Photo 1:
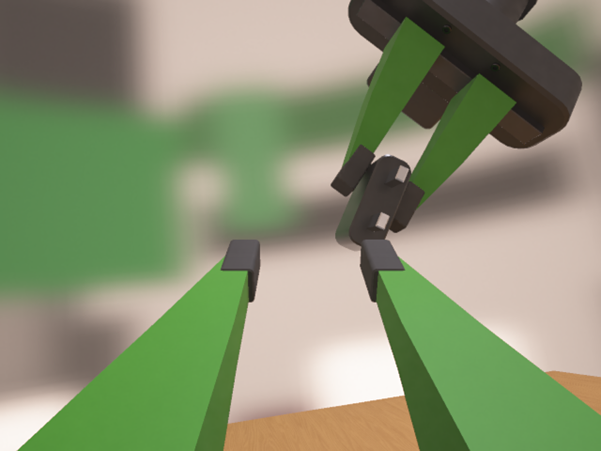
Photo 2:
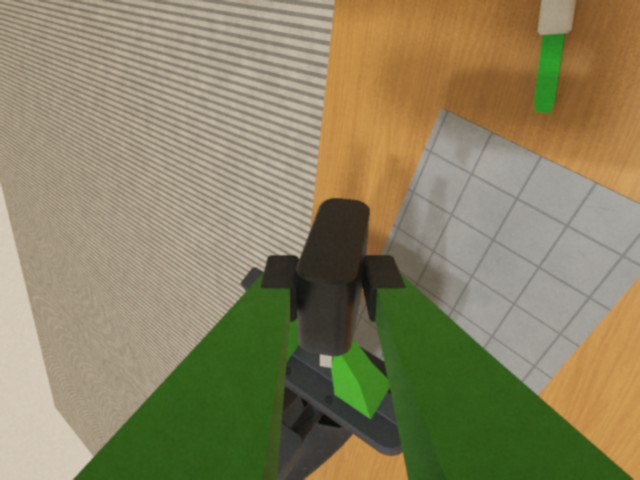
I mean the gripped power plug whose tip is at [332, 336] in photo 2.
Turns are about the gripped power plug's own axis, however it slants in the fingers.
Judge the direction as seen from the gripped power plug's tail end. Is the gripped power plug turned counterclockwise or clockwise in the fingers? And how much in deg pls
12° clockwise
